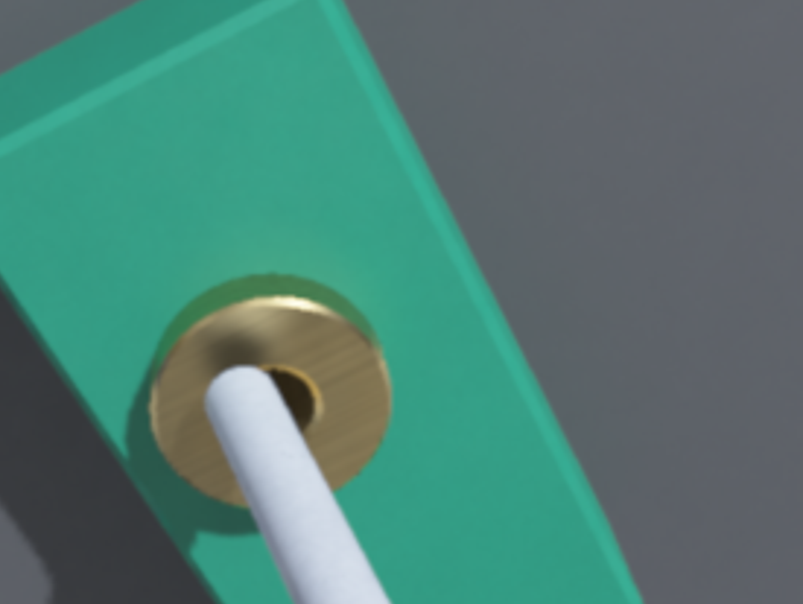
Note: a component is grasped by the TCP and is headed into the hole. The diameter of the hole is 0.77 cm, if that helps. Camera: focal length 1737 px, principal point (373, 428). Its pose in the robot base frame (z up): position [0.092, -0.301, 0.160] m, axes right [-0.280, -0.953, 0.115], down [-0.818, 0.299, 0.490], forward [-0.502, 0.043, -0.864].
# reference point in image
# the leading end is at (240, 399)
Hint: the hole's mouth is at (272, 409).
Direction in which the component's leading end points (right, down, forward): [-0.30, -0.50, 0.81]

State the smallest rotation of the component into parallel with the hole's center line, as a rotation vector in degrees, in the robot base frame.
[-10, 5, 0]

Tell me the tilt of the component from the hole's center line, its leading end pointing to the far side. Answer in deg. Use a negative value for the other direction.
-3.0
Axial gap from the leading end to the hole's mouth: 4.1 mm

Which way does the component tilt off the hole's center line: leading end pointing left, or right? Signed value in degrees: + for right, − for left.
-10.9

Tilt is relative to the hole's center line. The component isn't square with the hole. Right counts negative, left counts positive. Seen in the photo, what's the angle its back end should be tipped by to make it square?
10.9°
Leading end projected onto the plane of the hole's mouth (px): (237, 376)
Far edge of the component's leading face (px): (243, 429)

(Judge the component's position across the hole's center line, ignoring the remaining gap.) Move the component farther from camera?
Yes

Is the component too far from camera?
No
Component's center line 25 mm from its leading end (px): (322, 565)
